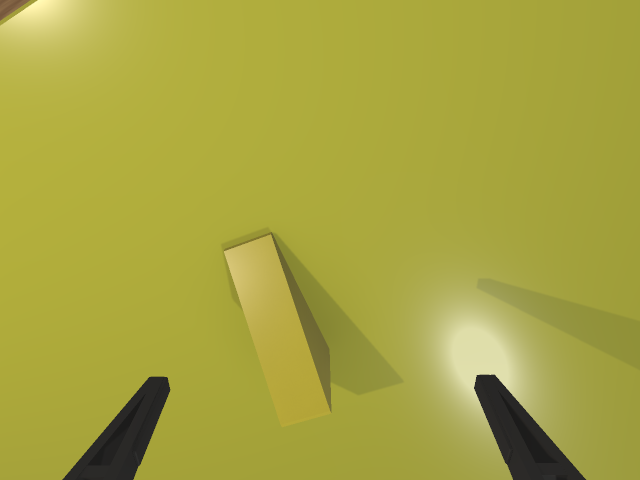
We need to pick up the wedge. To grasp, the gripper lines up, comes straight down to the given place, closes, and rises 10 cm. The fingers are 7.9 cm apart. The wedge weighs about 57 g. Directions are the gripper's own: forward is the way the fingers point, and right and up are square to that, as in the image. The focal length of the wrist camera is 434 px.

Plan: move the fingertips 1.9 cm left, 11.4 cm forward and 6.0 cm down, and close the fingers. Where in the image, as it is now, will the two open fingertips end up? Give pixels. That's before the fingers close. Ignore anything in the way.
(217, 310) and (359, 309)

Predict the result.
It's held firmly, and lifts cleanly.
